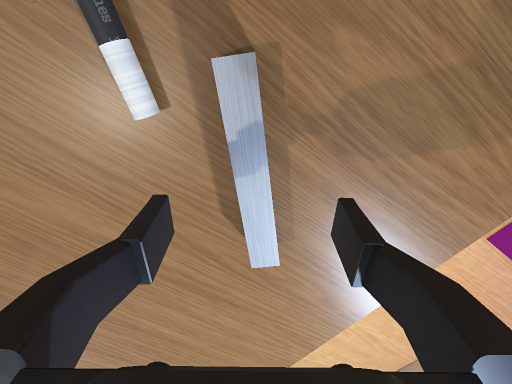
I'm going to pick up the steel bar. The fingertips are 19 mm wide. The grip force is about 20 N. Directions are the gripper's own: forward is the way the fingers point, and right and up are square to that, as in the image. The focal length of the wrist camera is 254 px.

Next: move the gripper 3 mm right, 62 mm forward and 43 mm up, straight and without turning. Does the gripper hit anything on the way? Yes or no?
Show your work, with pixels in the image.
Path of the gripper's tip: [253, 216] to [260, 95]
Height above the table: 71 mm to 9 mm
Nothing is in the way.
Answer: No
